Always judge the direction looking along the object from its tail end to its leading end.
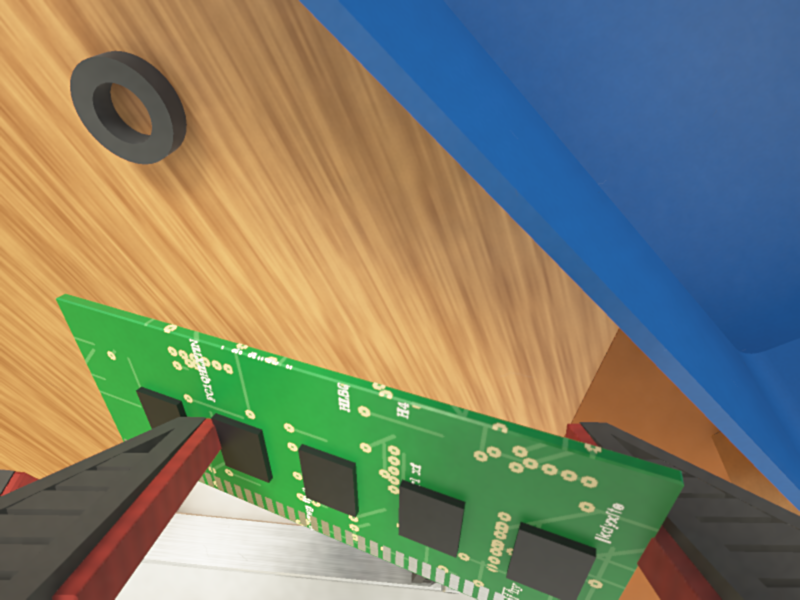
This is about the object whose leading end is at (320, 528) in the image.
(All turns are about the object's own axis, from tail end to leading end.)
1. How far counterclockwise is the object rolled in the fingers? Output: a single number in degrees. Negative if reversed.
-22
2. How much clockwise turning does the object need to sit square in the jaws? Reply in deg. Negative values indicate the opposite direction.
-22
